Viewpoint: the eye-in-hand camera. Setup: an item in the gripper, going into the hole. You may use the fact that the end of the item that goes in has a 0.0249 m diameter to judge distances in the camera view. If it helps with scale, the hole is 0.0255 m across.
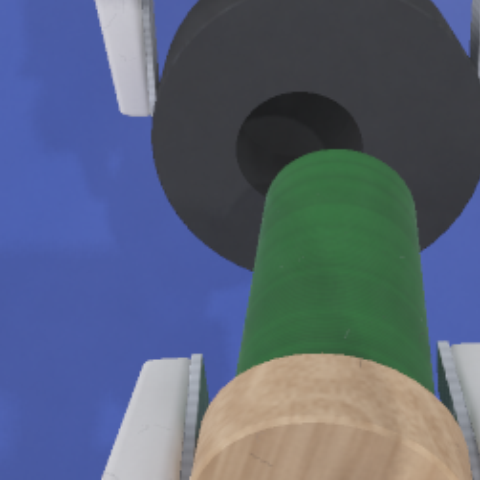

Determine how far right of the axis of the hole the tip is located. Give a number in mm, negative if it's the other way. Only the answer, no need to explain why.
+5.8
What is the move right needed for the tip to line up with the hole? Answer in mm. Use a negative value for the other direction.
-5.8
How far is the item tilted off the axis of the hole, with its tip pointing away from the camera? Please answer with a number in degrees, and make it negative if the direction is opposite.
-1
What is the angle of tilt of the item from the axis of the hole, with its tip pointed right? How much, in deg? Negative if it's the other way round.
+6
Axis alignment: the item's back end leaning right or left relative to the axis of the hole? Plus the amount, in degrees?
6 deg left
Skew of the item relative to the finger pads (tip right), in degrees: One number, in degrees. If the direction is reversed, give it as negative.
+6
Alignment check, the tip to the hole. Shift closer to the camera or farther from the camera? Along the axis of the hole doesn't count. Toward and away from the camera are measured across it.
Farther
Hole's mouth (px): (299,149)
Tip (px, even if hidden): (339,208)
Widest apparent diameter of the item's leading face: 125 px
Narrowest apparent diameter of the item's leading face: 105 px
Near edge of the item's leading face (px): (332,154)
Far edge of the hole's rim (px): (307,204)
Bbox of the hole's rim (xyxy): [236, 92, 362, 204]
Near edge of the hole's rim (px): (290,92)
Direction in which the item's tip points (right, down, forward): [0.16, -0.38, 0.91]
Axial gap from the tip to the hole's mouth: 29.5 mm
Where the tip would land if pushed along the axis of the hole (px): (325,130)
